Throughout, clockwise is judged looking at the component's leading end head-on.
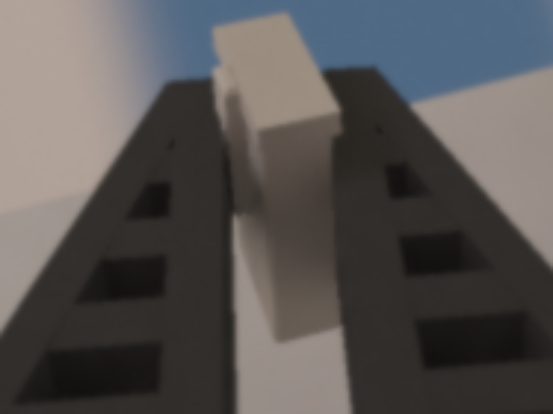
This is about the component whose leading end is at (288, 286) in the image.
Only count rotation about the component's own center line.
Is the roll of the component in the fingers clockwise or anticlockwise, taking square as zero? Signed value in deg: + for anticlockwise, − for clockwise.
-13
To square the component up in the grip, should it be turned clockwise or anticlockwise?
Anticlockwise
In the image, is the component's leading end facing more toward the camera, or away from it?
Away
